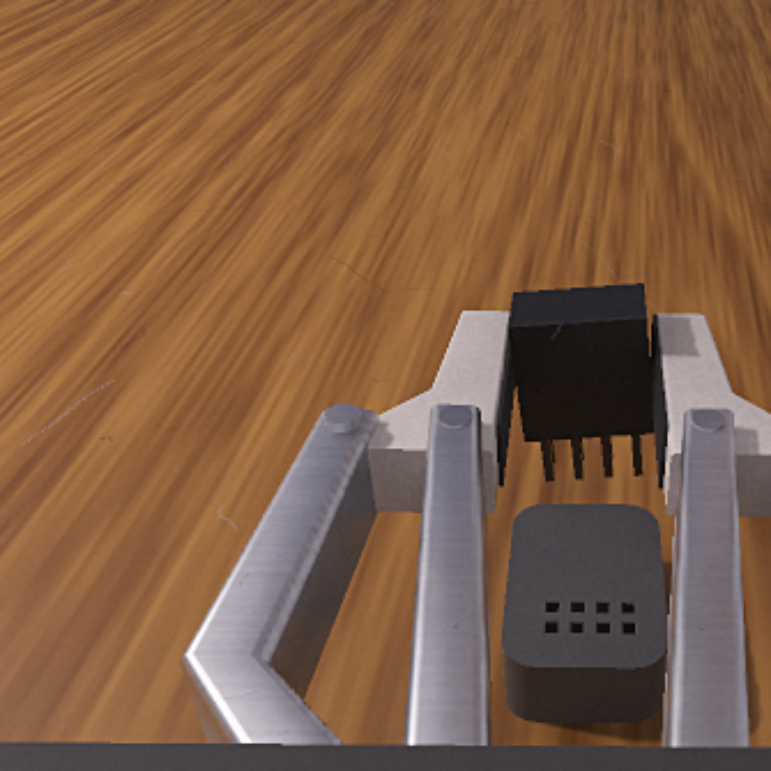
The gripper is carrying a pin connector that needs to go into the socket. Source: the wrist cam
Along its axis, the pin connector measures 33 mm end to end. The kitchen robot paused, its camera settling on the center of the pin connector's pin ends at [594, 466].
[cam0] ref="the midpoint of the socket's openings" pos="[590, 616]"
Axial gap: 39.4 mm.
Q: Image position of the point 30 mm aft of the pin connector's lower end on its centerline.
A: [579, 317]

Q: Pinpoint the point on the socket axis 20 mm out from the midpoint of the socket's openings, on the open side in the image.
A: [592, 544]

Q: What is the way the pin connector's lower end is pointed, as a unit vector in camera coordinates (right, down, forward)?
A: [0.07, 0.85, 0.52]

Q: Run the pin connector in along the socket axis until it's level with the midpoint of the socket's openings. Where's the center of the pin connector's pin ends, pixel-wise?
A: [590, 618]

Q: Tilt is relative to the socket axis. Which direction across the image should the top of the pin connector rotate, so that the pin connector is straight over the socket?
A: Right

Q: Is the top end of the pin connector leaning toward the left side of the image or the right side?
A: Left side

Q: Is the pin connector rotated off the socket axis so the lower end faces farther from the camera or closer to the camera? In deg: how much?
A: Closer, 2.1 degrees

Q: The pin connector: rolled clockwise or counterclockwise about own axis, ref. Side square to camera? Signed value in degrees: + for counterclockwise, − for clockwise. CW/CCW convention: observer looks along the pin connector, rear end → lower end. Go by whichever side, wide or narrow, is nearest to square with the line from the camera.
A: -3.7

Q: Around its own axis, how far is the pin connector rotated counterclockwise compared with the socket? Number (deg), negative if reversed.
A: 0.0
